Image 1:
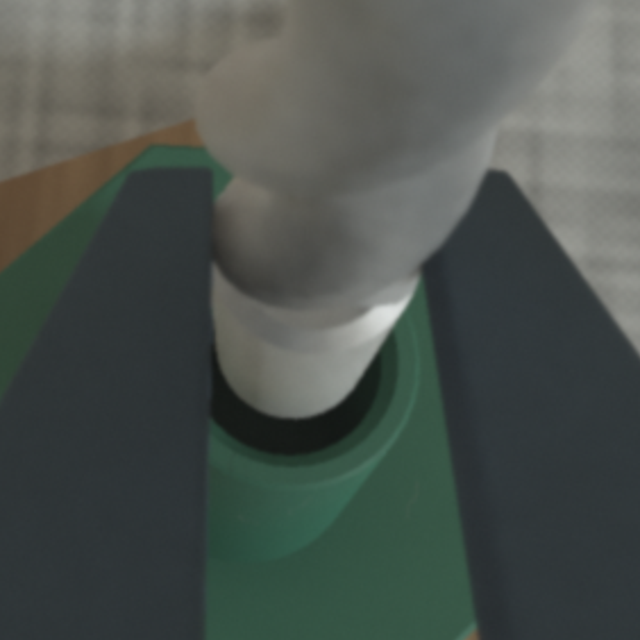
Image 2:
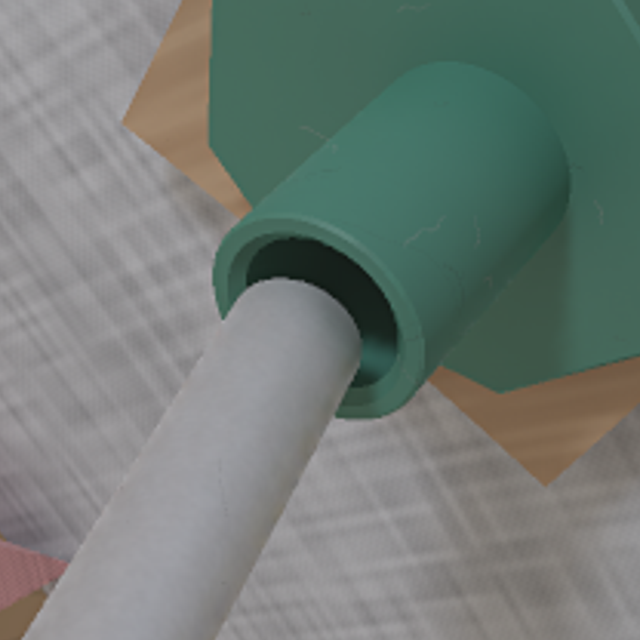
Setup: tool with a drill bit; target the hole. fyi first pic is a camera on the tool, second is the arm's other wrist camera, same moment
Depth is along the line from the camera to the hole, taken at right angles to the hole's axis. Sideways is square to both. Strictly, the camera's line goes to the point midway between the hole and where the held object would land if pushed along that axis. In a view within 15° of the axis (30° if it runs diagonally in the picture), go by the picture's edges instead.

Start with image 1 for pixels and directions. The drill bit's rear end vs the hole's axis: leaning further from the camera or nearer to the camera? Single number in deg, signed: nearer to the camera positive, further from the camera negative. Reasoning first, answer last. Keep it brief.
If it were straight, the drill bit would be seen about 18° from end-on
It's seen about 6° from end-on
Its rear end leans 18 - 6 = 12° nearer to the camera, so its leading end points further from the camera
Answer: +12
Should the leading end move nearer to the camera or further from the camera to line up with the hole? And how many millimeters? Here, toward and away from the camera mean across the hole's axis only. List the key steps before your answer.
Image 1: leading end at [291, 343], hole at [288, 357]
Image 2: leading end at [300, 329], hole at [313, 321]
Let g be the gap along the axis, d the offset away from image 1's camera, and s the offset to the right in image 1
s ≈ -0.2 mm
In image 1 it looks 1.2 mm out along the axis: 0.31 g + 0.95 d = 1.2
In image 2 it looks 1.4 mm out along the axis: 0.73 g + 0.5 d - 0.46 s = 1.4
Solving: g = 1.2 mm, d = 0.9 mm
Answer: 0.9 mm nearer
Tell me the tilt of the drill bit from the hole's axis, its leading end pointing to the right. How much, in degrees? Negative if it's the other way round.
+1
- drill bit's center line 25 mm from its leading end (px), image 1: [300, 307]
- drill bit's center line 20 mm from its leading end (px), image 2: [225, 458]
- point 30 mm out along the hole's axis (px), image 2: [132, 509]
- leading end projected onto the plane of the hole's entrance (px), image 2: [307, 322]
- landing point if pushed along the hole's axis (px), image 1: [289, 347]
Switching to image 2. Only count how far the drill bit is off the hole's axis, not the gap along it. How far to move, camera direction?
0.8 mm toward the camera.
